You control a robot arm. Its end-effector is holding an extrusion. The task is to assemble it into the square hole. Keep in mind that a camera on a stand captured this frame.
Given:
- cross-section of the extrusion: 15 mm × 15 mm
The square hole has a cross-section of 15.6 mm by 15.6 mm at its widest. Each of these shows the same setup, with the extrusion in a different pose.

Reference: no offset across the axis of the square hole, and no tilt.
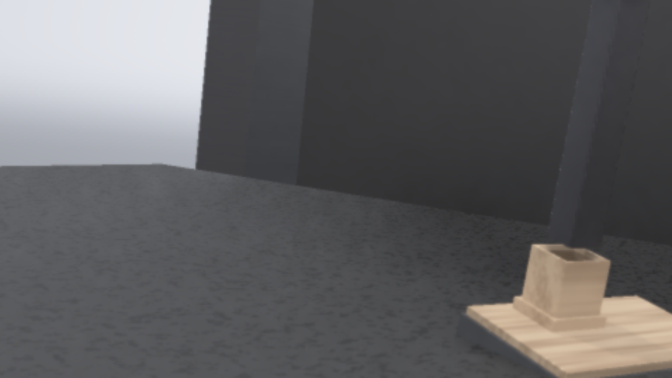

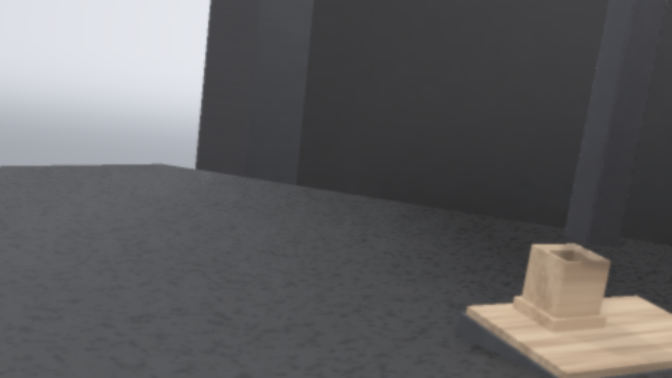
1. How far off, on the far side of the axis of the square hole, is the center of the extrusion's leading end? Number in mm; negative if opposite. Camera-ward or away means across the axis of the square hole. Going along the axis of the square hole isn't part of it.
-6.8
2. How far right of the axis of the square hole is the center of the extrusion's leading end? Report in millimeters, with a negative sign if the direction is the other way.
6.2
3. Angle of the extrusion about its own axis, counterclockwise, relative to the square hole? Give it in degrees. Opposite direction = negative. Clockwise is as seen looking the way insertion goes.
-5
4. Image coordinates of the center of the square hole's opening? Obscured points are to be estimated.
(571, 252)
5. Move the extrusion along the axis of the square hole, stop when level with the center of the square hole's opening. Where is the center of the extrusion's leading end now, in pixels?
(587, 260)
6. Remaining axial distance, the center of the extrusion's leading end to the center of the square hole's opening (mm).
7.8 mm

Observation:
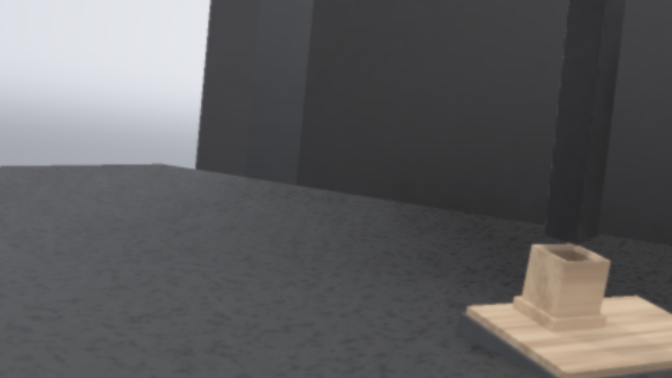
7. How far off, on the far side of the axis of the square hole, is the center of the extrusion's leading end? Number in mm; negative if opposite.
1.5
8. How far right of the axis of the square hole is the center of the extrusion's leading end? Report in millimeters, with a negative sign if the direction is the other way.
-1.3
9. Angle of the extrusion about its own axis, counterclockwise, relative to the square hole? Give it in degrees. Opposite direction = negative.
20
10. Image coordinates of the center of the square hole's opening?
(571, 252)
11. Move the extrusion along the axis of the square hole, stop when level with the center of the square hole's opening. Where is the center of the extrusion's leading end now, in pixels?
(568, 251)
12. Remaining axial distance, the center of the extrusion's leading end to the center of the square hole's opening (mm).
6.4 mm

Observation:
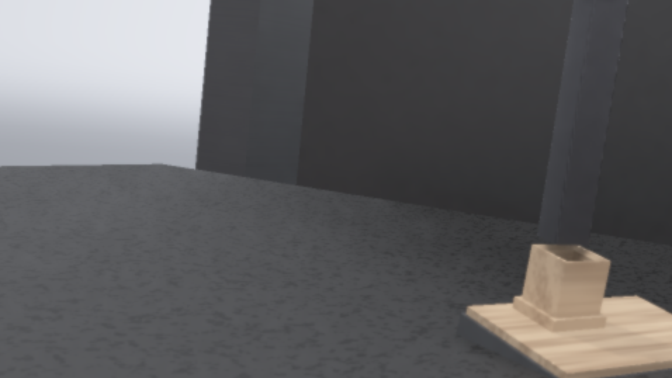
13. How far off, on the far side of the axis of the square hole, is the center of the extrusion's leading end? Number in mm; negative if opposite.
5.6
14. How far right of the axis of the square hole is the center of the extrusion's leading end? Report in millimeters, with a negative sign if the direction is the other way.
-4.0
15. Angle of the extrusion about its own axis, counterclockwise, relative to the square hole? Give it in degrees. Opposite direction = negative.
-9
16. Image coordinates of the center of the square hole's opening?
(571, 252)
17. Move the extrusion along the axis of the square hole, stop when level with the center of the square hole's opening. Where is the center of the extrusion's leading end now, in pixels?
(561, 247)
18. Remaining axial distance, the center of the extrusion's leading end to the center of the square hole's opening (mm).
2.7 mm

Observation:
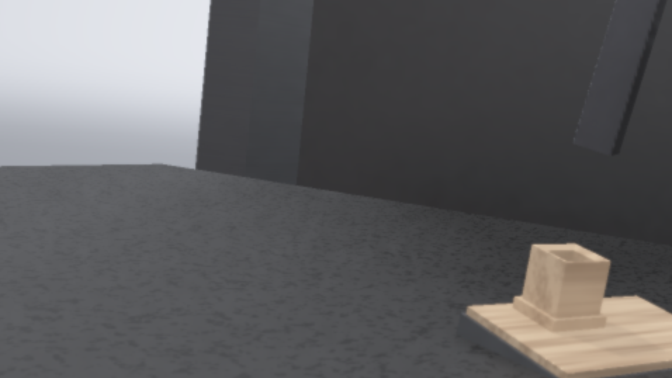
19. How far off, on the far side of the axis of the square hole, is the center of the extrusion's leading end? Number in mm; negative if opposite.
-0.9
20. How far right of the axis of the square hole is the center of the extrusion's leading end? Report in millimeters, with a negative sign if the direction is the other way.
1.4
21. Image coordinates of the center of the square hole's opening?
(571, 252)
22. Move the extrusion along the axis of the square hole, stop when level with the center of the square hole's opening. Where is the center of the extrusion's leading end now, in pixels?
(575, 254)
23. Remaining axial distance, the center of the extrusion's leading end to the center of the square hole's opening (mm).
40.3 mm

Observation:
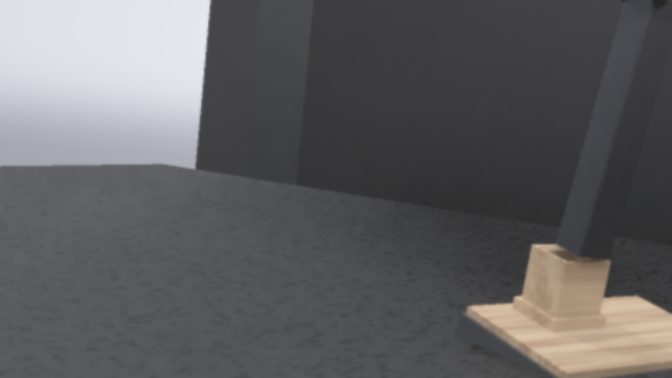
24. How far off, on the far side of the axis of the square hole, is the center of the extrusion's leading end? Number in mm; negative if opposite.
-3.8
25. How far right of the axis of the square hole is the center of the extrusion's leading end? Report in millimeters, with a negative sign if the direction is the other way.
3.8
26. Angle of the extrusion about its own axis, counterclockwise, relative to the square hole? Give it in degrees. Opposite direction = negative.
0
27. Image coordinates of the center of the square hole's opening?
(571, 252)
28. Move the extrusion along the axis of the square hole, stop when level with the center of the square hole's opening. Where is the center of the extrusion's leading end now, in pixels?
(580, 257)
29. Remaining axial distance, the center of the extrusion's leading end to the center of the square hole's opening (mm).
2.1 mm

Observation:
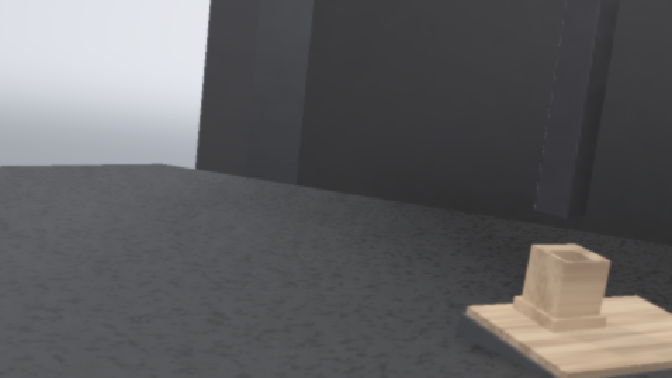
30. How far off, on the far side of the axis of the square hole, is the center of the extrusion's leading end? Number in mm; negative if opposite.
11.6
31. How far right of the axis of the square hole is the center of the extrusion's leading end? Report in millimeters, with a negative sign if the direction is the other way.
-7.2
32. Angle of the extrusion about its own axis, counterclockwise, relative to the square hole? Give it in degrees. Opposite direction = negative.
20
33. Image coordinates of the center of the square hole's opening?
(571, 252)
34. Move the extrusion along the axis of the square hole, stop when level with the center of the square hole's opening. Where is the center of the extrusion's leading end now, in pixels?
(554, 241)
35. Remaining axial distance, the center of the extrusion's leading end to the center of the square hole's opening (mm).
11.7 mm

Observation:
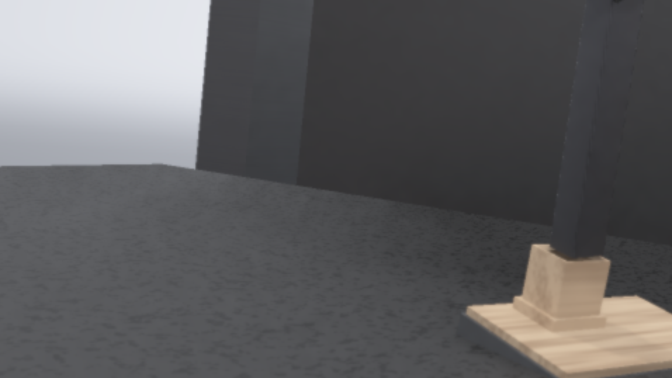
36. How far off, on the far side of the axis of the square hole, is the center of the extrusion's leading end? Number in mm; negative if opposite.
-0.8
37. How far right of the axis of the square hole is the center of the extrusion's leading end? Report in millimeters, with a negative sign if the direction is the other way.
1.6
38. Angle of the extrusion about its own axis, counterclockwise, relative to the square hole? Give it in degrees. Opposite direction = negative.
0
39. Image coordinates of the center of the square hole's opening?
(571, 252)
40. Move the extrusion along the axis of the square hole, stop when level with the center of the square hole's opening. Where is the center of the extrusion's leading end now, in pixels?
(575, 254)
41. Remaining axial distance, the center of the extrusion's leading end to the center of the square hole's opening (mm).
1.3 mm
